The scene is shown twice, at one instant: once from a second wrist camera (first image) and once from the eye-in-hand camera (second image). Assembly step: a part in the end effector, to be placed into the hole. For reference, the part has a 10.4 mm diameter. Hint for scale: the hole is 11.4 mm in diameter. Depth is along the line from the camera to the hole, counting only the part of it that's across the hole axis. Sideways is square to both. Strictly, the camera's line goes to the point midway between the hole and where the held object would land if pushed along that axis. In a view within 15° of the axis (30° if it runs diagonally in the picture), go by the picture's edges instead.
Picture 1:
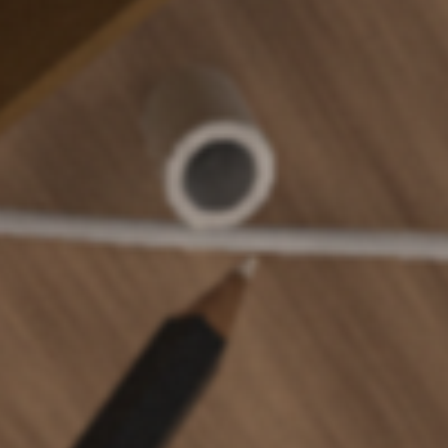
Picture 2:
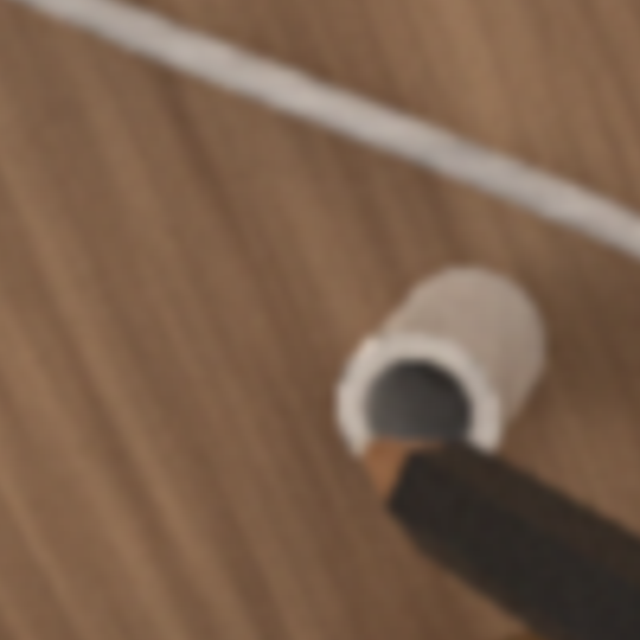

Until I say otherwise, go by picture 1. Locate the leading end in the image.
(252, 259)
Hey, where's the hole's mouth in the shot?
(219, 176)
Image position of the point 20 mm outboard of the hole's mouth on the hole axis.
(240, 222)
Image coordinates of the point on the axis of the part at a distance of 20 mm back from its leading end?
(197, 336)
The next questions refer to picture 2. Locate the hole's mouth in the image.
(418, 412)
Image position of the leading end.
(359, 443)
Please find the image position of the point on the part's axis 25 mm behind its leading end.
(457, 504)
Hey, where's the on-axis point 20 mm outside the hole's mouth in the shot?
(375, 469)
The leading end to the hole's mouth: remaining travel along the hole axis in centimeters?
2.47 cm
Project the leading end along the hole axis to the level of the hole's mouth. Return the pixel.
(415, 375)
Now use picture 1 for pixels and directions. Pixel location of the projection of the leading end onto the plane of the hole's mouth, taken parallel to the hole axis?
(224, 200)
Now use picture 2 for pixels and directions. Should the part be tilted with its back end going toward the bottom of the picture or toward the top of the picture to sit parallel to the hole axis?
down
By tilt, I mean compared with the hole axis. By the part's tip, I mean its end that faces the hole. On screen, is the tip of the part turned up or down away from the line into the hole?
down
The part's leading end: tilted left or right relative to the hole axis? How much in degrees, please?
31.2 degrees left
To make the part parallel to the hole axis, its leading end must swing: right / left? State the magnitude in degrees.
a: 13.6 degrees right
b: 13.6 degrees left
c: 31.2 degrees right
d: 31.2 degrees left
c
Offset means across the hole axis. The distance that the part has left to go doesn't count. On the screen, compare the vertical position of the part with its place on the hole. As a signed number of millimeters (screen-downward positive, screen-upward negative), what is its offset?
-3.8 mm
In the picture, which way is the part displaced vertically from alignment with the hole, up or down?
Up
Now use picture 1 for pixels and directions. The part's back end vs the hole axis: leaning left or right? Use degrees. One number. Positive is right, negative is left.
-31.1
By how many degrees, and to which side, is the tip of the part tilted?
31.1° to the right
